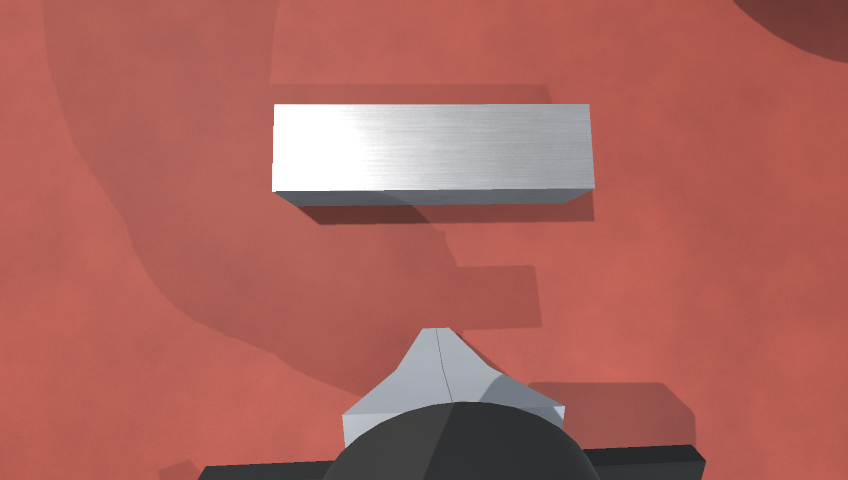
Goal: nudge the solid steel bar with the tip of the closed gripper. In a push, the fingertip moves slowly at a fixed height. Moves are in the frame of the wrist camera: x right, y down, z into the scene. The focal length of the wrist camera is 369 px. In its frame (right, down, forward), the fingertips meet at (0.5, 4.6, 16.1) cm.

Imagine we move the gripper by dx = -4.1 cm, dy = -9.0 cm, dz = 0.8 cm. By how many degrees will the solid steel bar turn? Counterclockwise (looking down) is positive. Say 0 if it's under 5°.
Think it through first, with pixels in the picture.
The push goes from (435, 344) to (346, 144).
In the picture, it goes mostly up.
The center of mass is at (432, 158). Projected to the push's height, it's at (431, 163).
The push's line passes left of the center of mass.
Pushing up, left of the center of mass, turns it clockwise.
Answer: -27

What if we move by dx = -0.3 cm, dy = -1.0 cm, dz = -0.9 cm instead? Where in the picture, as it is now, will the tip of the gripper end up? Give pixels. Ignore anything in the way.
(430, 326)
